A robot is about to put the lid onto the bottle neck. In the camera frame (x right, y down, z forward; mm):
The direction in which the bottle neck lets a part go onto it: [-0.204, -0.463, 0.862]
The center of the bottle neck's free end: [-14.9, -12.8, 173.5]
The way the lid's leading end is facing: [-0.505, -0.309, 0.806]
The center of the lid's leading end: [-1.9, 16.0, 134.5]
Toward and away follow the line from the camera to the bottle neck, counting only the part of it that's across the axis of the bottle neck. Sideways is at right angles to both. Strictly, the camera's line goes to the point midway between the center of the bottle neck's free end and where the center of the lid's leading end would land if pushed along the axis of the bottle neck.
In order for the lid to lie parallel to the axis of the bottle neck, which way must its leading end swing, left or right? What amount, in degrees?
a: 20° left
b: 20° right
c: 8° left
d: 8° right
b
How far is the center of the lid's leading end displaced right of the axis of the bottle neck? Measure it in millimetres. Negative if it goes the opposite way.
1.1
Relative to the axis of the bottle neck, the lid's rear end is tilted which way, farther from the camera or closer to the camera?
Closer
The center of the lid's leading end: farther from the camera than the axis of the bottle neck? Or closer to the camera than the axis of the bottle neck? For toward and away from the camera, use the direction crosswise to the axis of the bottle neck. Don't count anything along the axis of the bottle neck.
Farther
